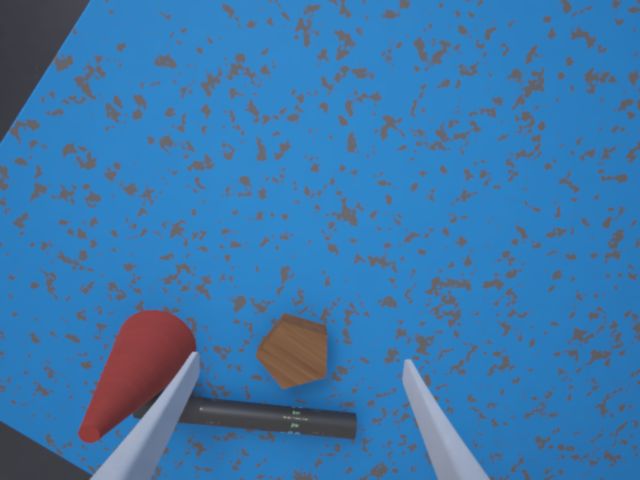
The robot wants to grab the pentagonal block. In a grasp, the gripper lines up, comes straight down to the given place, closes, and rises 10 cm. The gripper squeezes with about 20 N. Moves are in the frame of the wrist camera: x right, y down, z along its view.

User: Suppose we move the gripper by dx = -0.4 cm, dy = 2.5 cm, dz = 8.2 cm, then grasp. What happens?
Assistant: It's held firmly, and lifts cleanly.

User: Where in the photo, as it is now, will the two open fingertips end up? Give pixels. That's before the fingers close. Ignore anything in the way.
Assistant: (234, 359) and (367, 364)

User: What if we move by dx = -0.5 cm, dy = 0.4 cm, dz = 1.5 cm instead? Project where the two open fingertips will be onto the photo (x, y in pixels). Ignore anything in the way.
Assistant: (198, 360) and (384, 366)

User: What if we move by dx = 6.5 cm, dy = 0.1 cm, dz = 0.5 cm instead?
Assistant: (356, 360) and (551, 367)
